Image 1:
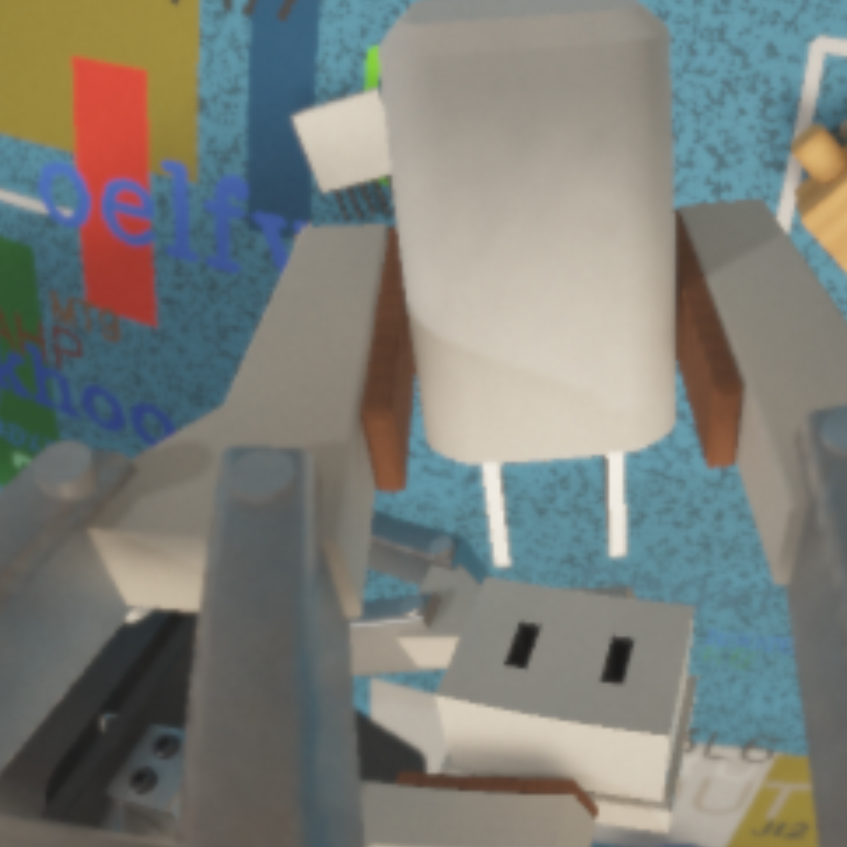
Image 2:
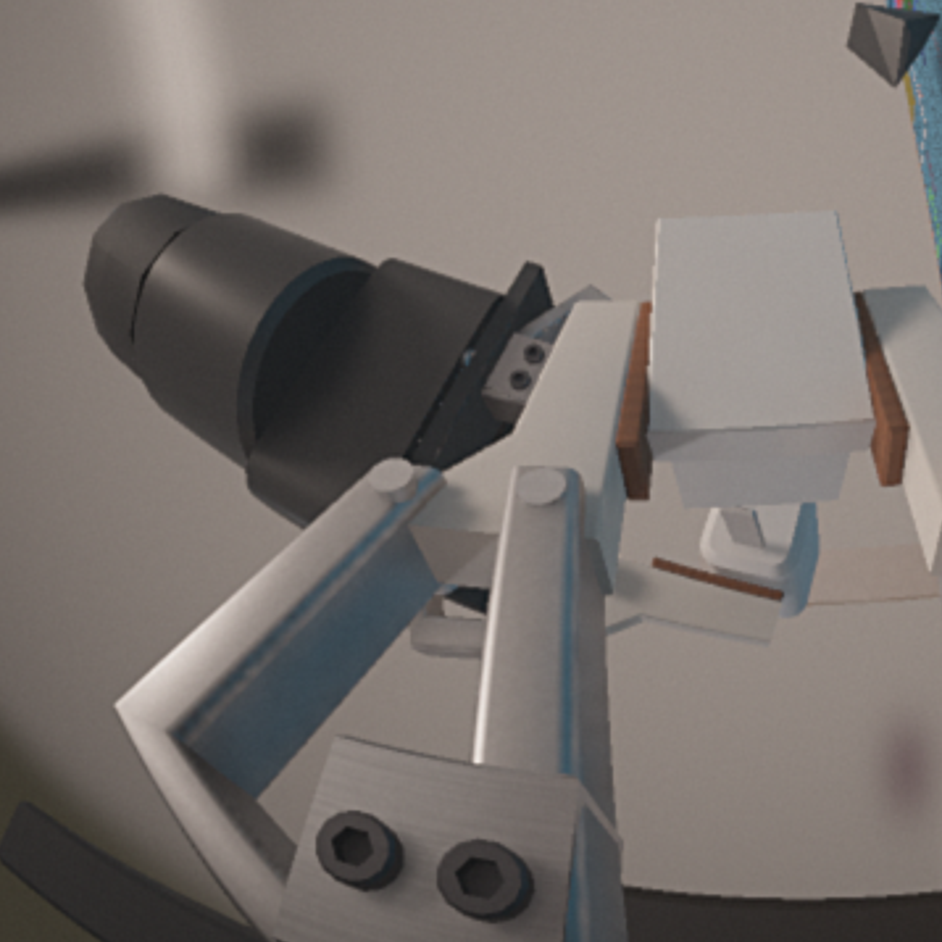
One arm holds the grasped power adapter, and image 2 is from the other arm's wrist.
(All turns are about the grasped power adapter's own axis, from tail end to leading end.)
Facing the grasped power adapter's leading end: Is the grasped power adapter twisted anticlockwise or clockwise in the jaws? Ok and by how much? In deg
0°
